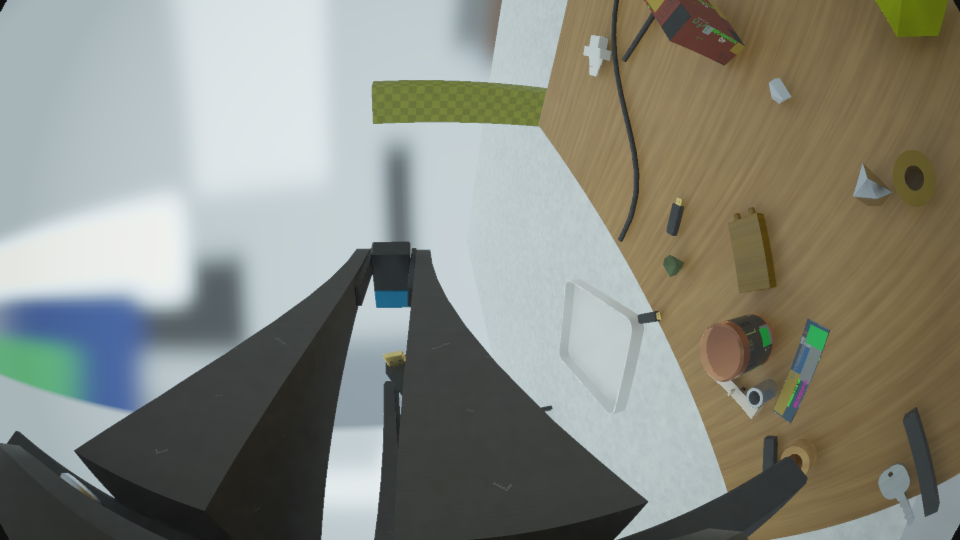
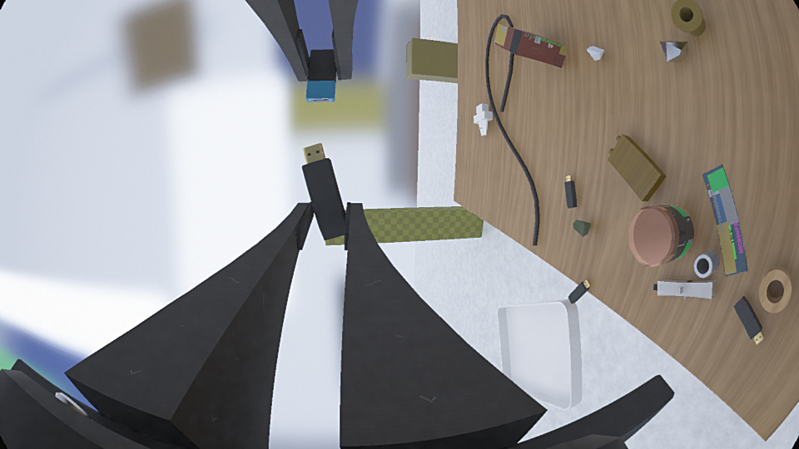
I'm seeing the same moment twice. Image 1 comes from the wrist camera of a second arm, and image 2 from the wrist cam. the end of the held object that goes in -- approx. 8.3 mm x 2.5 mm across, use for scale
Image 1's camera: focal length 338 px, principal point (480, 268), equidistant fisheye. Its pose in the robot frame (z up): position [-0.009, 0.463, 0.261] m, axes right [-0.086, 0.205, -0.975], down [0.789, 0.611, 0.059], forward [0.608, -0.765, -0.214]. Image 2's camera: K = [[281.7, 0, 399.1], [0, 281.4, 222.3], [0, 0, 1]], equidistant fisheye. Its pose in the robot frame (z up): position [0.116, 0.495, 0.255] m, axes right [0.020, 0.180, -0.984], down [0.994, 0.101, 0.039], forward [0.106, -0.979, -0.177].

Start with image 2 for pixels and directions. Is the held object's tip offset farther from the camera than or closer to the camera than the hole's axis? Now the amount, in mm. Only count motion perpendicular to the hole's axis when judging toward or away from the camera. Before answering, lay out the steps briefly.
Image 2: tip at (311, 145), hole at (320, 100)
Image 1: tip at (392, 354), hole at (393, 301)
Let g be the gap along the axis, d the offset away from image 2's camera, and s the offset to the right in image 2
s ≈ -2.5 mm
In image 2 it looks 18.5 mm out along the axis: 0.96 g + 0.28 d = 18.5
In image 1 it looks 20.4 mm out along the axis: 0.7 g - 0.72 d - 0.07 s = 20.4
Solving: g = 21.4 mm, d = -7.3 mm
Final answer: 7.3 mm closer

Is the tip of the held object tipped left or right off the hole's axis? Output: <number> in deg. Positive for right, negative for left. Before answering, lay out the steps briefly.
Tip at (311, 145)
30 mm back along its center line: (331, 216)
If it were straight, that would be at (311, 219)
The difference has a component of 20.1 px right
At about 2.44 px/mm, that's 20.1 / 2.44 = 8.2 mm
Its rear end leans asin(8.2 / 30) = 16° that way, so its tip points left
Final answer: -16

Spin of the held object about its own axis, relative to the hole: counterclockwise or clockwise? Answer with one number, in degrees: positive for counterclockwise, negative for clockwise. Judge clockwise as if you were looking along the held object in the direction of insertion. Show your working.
Across its tip, its midline runs from (302, 148) to (321, 142)
Matched to the hole, that would run from (302, 148) to (321, 142)
So it's rolled about 0°
Final answer: 0

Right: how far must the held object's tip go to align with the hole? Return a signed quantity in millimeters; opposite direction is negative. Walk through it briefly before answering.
Tip at (311, 145), hole at (320, 100)
Gap along the axis ≈ 21.4 mm
Pushed straight in, it lands at (314, 94)
Its miss has a component of 6.0 px left
Scale that way ≈ 2.34 px/mm
Offset = 6.0 / 2.34 = 2.6 mm
Final answer: 2.6

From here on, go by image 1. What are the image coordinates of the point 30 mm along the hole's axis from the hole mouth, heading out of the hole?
(397, 350)

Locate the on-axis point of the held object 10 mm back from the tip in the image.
(401, 367)

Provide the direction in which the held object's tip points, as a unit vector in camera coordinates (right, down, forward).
[-0.15, -0.73, -0.66]

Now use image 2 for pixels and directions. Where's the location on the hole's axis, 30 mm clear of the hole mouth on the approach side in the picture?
(317, 167)

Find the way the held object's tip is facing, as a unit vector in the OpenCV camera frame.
[-0.25, -0.95, -0.17]

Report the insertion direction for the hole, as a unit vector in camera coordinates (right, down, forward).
[0.03, -0.99, -0.15]

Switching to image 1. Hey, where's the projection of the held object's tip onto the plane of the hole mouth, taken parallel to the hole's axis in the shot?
(389, 317)
